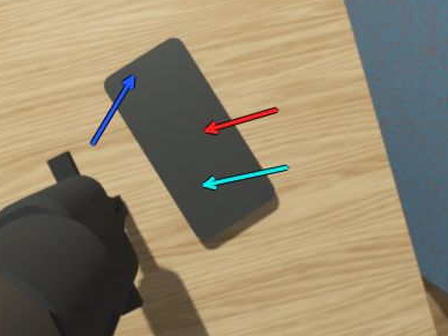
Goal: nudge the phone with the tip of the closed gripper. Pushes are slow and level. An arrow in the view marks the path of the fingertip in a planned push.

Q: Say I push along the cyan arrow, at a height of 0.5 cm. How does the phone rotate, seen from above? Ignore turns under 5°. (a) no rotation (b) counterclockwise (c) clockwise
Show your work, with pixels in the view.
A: The push goes from [286, 167] to [204, 184].
In the view, it goes mostly left.
The center of mass is at [189, 137].
The push's line passes below the center of mass.
Pushing left, below the center of mass, turns it clockwise.
Answer: c
